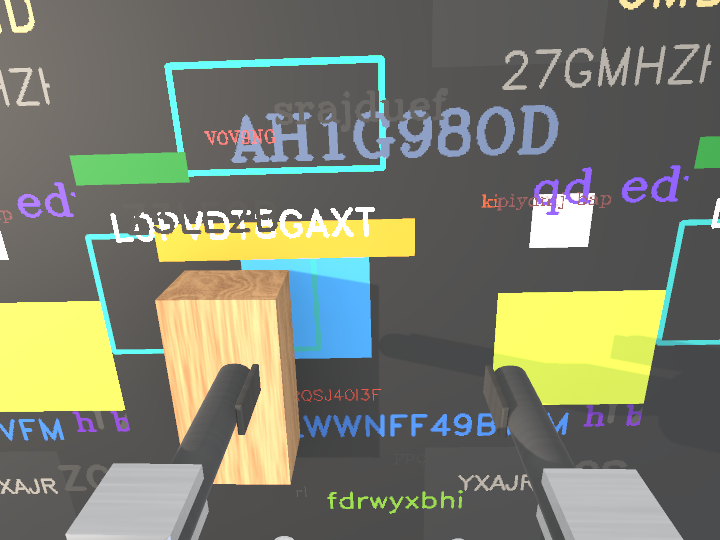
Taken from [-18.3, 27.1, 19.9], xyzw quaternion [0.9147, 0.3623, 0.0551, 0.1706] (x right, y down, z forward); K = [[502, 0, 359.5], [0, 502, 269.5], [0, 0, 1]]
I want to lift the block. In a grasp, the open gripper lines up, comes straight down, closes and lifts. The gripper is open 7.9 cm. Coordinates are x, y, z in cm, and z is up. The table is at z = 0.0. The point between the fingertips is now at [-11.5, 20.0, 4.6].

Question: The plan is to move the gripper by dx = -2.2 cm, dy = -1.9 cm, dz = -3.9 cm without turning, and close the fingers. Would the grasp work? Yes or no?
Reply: No

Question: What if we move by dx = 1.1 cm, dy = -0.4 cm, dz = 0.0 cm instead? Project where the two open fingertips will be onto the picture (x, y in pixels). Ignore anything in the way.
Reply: [276, 402] and [496, 404]

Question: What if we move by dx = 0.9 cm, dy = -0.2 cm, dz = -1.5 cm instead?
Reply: [282, 372] and [487, 374]
